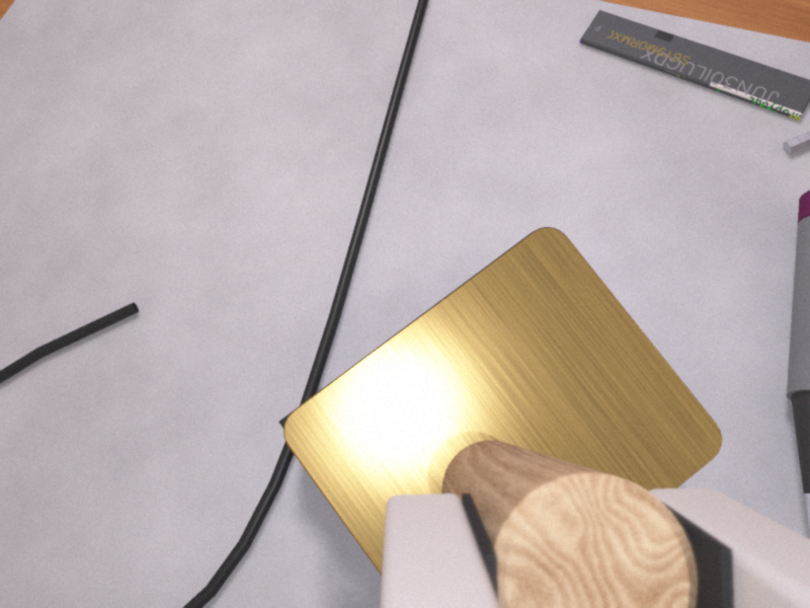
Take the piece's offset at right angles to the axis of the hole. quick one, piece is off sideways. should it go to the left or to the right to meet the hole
to the left
